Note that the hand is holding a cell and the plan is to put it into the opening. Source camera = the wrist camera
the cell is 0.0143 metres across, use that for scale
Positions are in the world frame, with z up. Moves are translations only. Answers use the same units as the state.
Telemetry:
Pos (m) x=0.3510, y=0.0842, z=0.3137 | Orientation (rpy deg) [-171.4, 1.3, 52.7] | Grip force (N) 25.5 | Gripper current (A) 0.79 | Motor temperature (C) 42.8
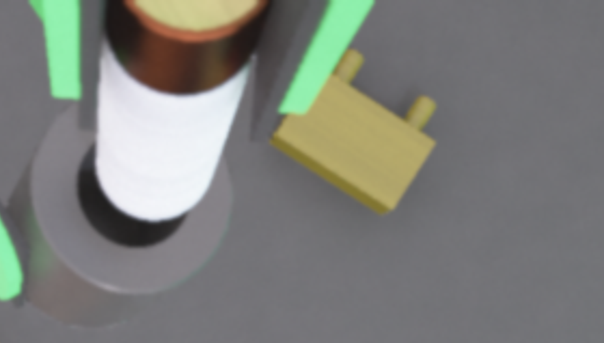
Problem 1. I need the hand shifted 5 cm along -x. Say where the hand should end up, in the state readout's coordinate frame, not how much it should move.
x=0.3010, y=0.0842, z=0.3137
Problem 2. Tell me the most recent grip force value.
25.5 N
